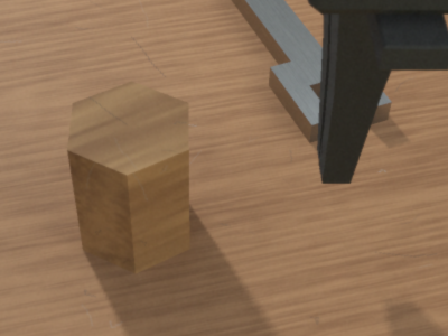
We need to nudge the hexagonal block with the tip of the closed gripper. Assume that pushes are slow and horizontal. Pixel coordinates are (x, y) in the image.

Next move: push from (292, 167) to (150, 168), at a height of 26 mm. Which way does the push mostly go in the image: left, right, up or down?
left

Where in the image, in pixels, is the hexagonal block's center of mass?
(133, 179)

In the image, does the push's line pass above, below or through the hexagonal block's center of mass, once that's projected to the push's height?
Through it

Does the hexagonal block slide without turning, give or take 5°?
Yes.
